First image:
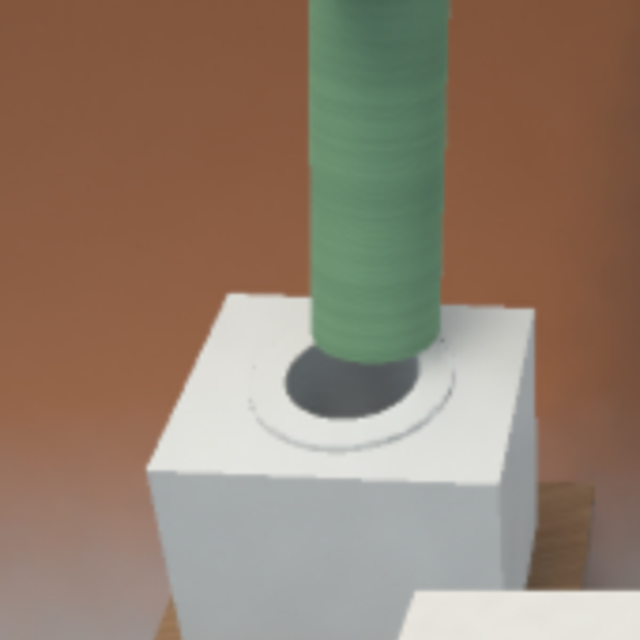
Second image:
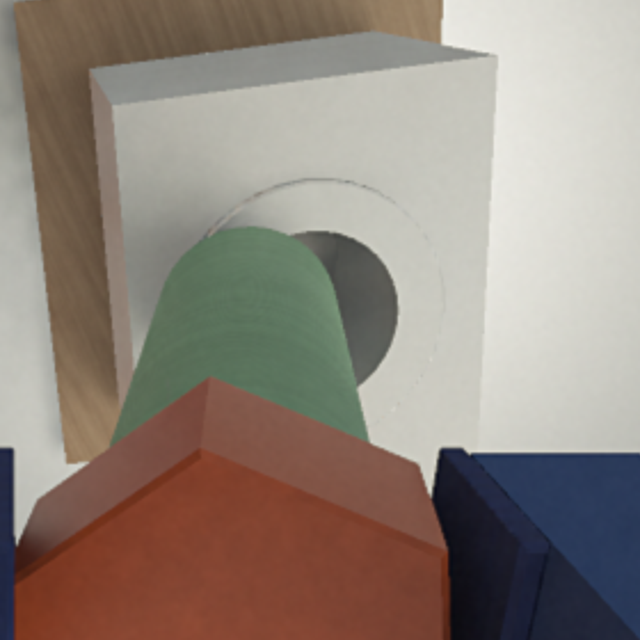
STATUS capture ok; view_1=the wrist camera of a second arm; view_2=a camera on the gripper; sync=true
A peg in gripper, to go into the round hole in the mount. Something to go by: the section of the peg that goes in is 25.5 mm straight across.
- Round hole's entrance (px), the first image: (352, 374)
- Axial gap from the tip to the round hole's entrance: 0.0037 m
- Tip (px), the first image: (376, 330)
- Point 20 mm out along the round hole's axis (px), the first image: (345, 298)
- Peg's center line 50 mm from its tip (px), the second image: (239, 427)
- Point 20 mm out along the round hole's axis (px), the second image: (339, 361)
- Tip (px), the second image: (245, 317)
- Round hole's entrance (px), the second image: (308, 322)

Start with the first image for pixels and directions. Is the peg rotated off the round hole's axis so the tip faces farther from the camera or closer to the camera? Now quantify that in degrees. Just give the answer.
Closer, 9°
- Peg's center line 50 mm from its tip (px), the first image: (378, 108)

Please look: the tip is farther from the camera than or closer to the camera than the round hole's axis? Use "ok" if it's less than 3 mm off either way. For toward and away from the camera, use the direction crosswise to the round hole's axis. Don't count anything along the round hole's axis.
Farther

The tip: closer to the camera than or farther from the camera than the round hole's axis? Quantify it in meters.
Farther, 0.0086 m
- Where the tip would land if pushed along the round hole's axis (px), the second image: (241, 310)
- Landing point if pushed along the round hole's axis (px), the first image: (377, 343)

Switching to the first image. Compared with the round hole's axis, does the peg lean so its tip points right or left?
Left
